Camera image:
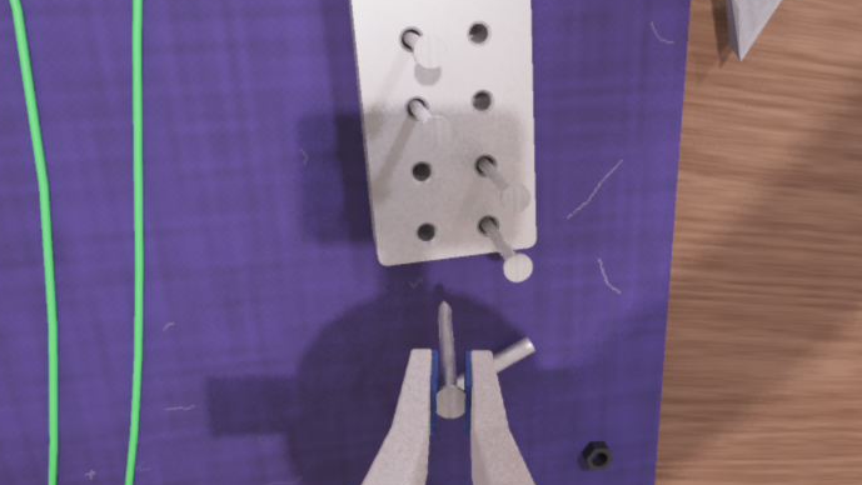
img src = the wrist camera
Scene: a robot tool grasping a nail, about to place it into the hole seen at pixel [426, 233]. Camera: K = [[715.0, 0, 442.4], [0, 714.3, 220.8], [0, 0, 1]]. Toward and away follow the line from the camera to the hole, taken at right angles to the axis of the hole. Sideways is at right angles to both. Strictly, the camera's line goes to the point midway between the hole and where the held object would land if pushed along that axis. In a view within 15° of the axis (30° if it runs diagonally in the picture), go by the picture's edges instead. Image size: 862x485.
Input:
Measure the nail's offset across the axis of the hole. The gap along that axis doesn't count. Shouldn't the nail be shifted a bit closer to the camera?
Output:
Yes

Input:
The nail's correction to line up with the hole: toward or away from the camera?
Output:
Toward

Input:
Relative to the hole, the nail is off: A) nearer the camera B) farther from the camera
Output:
B

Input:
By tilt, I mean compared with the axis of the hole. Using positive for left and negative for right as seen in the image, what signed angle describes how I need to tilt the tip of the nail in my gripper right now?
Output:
8°

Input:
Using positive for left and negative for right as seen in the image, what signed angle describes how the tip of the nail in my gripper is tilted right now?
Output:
-8°

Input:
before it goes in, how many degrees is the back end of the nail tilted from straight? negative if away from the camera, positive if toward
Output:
+3°
